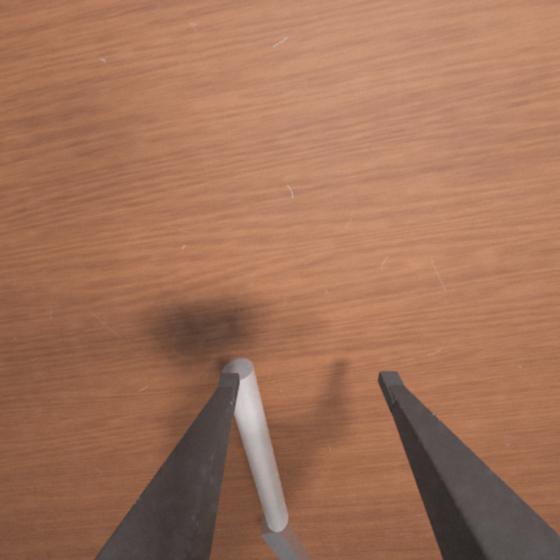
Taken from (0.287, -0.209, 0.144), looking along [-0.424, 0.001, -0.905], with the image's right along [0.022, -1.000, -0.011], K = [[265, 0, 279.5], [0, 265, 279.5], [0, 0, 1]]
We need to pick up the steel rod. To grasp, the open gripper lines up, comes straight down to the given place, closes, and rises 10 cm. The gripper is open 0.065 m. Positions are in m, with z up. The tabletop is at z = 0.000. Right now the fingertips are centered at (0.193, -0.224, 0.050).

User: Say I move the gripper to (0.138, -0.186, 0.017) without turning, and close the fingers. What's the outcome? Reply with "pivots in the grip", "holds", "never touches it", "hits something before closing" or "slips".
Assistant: slips
